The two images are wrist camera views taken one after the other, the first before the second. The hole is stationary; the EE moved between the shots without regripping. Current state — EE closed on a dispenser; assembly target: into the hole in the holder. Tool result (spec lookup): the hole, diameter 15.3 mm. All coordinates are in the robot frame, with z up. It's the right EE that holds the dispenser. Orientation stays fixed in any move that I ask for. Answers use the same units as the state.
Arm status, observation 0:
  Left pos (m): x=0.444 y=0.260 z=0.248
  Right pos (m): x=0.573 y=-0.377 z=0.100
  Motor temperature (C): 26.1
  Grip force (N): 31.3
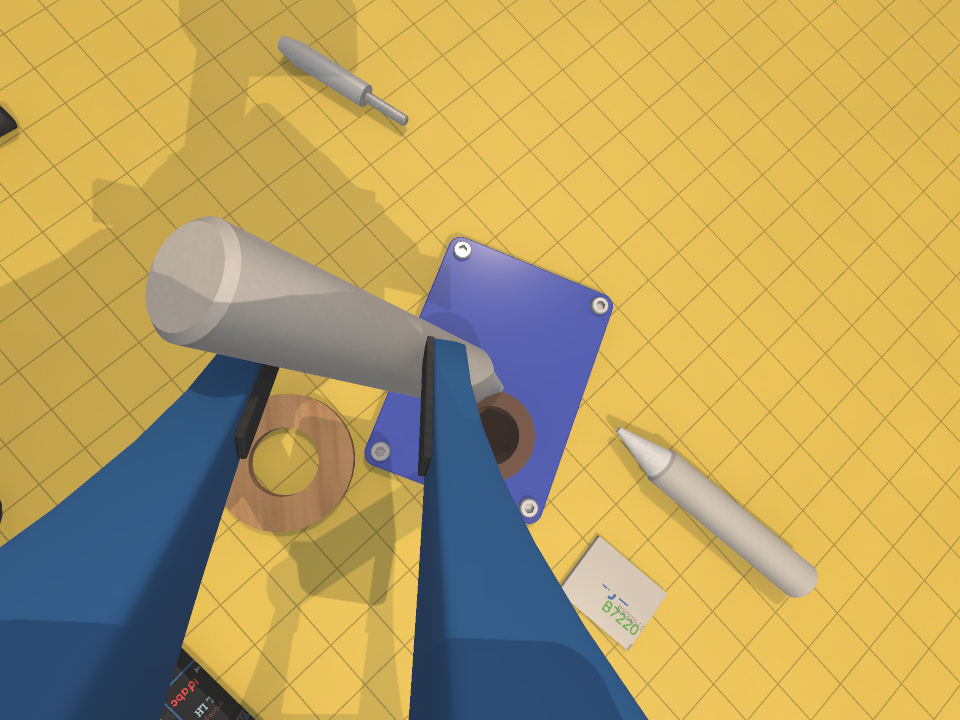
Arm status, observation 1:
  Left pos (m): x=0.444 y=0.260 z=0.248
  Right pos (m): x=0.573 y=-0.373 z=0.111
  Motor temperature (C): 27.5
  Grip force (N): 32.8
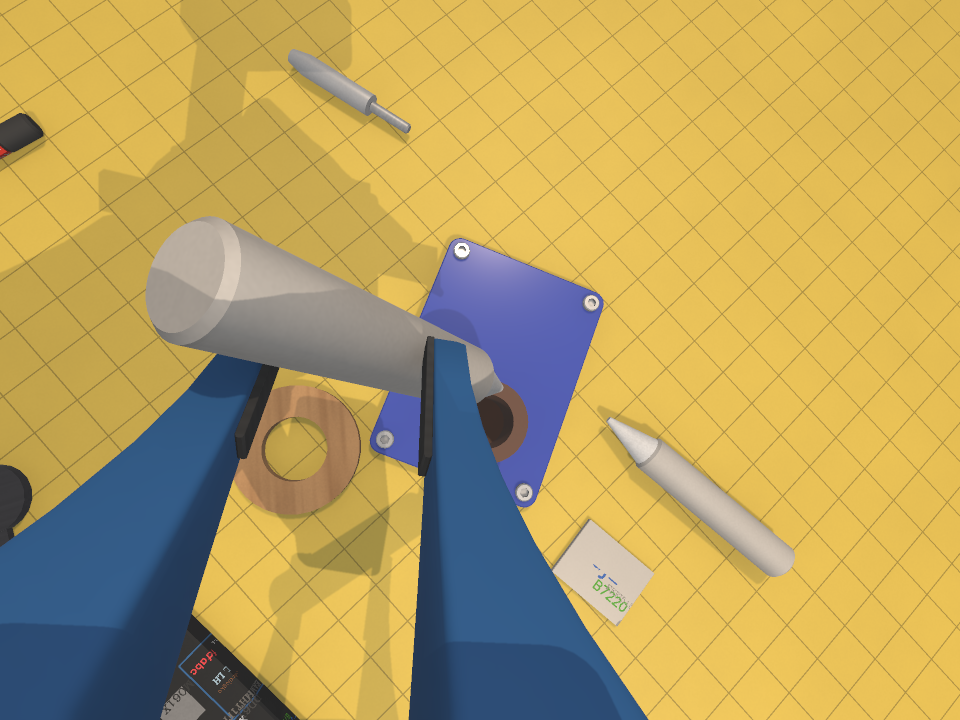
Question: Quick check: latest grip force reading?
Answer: 32.8 N
